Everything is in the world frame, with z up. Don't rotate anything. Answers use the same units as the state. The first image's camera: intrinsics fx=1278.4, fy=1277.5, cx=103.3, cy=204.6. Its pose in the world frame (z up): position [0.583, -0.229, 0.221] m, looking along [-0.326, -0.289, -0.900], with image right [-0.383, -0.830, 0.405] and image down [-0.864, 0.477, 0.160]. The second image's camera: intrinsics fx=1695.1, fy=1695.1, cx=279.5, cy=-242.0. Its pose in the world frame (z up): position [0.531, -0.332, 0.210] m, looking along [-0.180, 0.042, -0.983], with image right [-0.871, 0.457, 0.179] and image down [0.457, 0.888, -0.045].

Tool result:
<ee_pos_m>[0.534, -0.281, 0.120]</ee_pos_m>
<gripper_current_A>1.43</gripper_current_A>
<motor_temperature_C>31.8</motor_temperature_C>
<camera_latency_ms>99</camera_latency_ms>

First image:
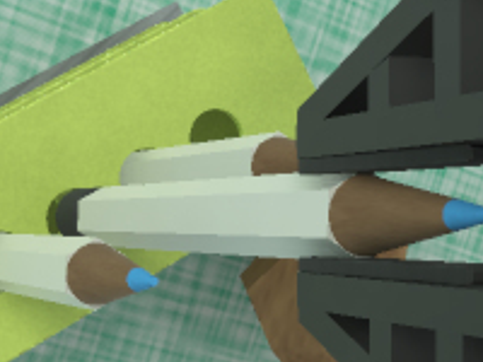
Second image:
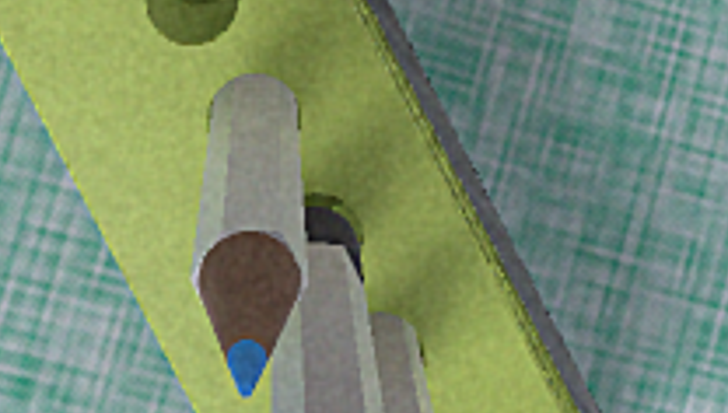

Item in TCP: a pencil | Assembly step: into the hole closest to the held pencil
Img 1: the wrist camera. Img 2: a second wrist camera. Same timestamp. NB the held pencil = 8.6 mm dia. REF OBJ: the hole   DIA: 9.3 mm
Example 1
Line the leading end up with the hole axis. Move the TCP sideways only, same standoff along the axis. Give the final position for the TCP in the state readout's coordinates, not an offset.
[0.534, -0.281, 0.120]
